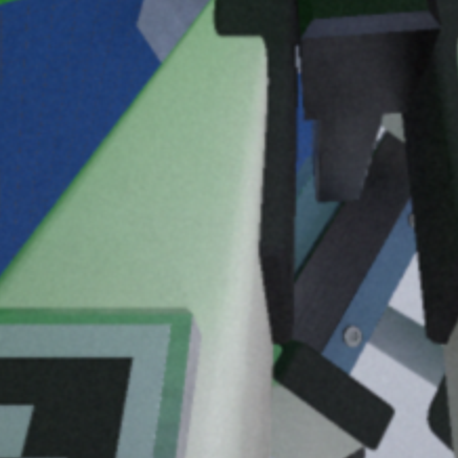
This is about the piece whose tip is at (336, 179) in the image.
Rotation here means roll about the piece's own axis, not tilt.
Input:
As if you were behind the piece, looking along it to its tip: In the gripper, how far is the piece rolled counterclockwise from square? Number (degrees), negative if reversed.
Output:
5
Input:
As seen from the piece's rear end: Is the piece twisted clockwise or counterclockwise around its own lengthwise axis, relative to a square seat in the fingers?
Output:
Counterclockwise
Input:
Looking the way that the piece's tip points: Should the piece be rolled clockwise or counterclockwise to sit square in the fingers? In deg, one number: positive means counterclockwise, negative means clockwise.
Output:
-5
